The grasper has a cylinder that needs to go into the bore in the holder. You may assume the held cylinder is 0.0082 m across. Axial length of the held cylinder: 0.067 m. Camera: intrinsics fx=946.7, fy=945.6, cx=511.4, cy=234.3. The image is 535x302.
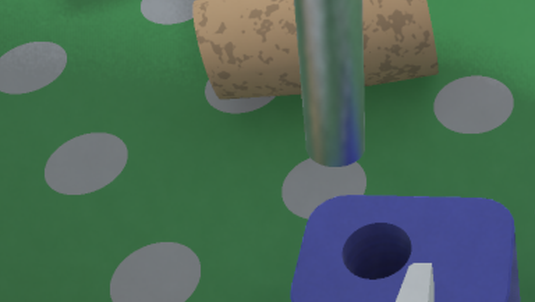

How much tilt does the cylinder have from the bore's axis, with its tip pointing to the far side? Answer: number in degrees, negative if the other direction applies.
-2

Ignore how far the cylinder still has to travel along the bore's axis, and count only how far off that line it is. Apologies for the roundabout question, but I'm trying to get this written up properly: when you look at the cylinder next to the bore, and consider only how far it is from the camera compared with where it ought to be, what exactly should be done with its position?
Move it closer to the camera

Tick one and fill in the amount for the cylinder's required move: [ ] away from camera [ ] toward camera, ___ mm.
Toward camera, 9 mm

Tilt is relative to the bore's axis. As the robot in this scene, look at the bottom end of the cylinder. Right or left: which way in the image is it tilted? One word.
left

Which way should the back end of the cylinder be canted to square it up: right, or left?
It should be canted left.
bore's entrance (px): (376,250)
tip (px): (335,148)
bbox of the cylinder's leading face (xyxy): [306, 128, 365, 169]
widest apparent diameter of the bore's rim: 70 px
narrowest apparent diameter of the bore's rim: 55 px
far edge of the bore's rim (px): (369,224)
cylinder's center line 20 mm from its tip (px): (330,32)
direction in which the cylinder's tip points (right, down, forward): [-0.10, 0.66, 0.75]
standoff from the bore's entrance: 14 mm
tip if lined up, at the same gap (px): (360,190)
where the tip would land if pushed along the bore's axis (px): (354,209)
